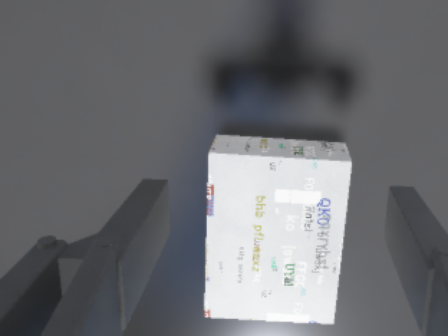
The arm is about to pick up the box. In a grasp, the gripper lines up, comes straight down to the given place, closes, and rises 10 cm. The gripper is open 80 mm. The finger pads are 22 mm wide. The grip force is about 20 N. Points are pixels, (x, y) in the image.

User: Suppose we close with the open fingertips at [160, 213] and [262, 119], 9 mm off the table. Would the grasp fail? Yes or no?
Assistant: Yes
